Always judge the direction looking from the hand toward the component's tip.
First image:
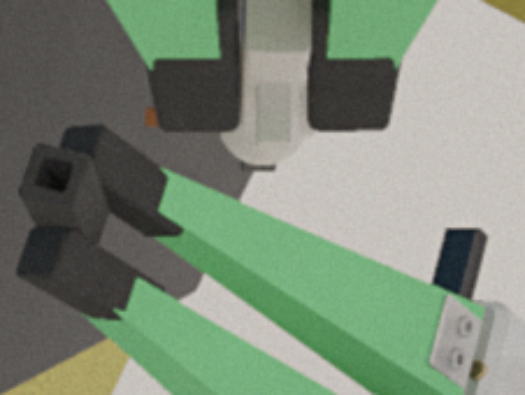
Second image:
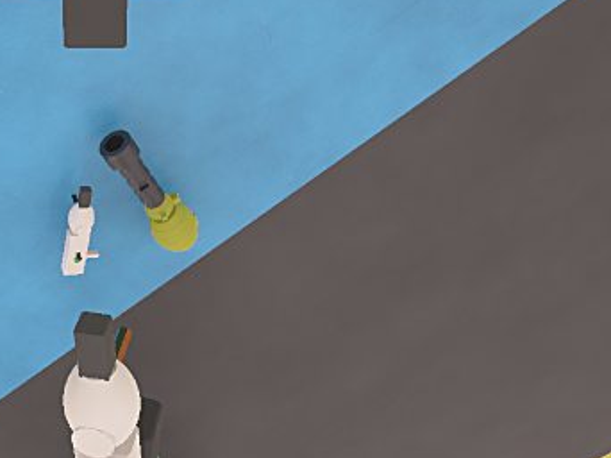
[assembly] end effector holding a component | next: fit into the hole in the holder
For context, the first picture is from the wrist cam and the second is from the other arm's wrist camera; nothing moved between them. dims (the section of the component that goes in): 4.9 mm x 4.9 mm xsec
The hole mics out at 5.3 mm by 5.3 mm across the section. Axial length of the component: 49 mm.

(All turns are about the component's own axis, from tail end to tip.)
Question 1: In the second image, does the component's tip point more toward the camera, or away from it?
Toward
